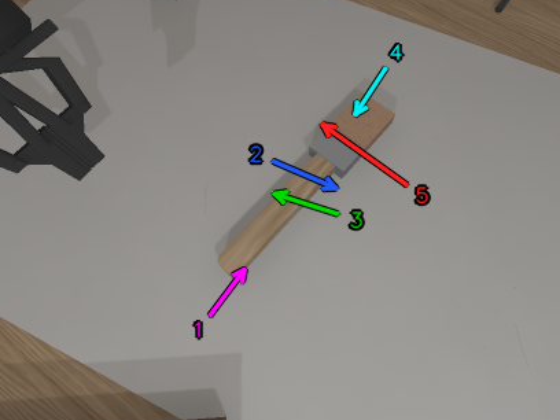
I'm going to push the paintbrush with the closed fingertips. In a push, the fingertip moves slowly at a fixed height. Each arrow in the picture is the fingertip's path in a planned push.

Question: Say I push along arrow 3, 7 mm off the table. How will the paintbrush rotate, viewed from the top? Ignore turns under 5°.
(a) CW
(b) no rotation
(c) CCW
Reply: a
